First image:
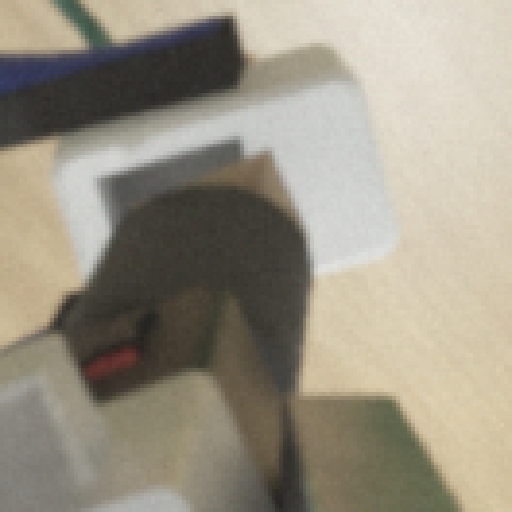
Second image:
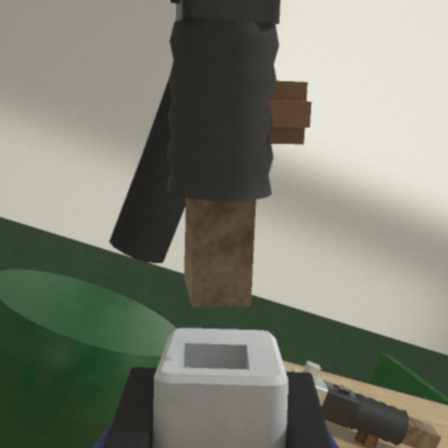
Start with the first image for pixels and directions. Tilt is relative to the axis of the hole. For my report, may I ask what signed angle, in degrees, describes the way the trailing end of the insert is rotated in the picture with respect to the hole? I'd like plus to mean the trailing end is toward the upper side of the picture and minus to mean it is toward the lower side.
-3.0°
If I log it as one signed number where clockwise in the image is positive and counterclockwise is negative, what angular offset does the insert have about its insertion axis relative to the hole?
-8.8°
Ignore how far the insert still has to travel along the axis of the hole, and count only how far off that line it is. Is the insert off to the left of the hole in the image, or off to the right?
It's off to the right.
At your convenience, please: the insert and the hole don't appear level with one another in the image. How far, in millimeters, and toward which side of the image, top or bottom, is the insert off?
Toward the top, 2 mm
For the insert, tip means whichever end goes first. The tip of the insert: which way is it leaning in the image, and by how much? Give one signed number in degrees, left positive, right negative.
-8.5°
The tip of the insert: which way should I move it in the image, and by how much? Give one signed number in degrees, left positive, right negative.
8.5°
